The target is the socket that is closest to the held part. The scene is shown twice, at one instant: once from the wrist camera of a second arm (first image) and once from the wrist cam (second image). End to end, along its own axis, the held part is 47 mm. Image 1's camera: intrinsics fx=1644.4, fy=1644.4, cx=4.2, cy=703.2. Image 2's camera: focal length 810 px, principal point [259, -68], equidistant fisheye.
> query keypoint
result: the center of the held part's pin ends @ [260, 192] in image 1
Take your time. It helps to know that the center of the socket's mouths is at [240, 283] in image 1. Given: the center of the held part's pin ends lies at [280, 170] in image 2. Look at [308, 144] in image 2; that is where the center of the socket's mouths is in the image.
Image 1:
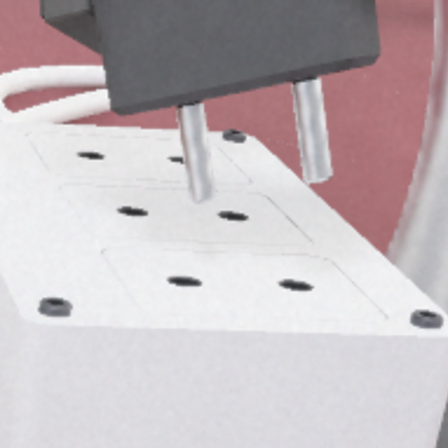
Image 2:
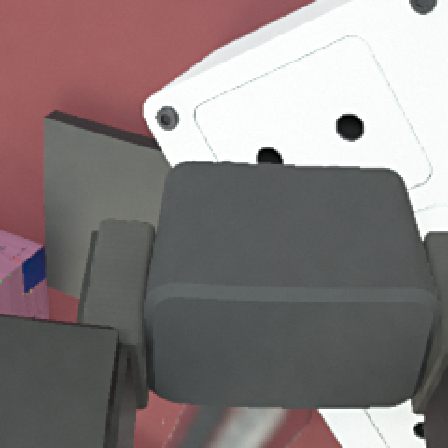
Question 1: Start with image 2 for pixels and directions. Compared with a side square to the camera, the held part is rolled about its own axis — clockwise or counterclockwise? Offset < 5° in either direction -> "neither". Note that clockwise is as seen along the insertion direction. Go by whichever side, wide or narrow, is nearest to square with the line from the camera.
Clockwise
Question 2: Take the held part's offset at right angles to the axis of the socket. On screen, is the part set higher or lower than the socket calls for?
higher
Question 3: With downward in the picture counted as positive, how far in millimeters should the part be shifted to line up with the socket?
+1.1 mm
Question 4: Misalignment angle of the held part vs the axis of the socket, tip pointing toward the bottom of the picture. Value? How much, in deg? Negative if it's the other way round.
-8
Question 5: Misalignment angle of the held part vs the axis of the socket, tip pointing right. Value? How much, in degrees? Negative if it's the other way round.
-20
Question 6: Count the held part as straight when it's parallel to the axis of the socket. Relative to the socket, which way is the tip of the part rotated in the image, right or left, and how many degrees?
Left, 20 degrees
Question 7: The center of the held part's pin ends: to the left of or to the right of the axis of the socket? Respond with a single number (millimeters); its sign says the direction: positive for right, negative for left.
-0.9
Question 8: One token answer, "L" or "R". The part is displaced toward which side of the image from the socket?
L
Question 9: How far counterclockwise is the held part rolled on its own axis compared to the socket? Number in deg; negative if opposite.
-35
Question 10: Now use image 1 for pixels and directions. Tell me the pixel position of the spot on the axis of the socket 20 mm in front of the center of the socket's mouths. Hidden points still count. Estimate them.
[261, 159]
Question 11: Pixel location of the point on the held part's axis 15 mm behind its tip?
[246, 92]
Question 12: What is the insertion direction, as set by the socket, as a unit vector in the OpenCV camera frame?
[-0.09, 0.84, 0.54]
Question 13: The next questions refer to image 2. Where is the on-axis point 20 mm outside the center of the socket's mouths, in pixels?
[276, 187]
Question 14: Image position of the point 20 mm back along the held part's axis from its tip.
[283, 237]
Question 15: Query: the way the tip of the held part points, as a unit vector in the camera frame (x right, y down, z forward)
[-0.01, -0.29, 0.96]
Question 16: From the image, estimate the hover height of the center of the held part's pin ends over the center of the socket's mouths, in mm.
15.3
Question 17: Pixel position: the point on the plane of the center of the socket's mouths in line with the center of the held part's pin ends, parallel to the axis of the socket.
[304, 138]
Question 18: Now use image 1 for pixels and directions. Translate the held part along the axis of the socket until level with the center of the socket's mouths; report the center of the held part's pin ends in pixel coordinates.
[244, 286]
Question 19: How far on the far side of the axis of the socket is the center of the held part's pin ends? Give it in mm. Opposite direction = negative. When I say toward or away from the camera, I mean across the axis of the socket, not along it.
-1.3
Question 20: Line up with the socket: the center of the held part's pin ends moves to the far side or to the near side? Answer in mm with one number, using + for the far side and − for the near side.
1.3
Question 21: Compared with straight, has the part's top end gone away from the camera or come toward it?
Away
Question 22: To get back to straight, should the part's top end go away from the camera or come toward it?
Toward
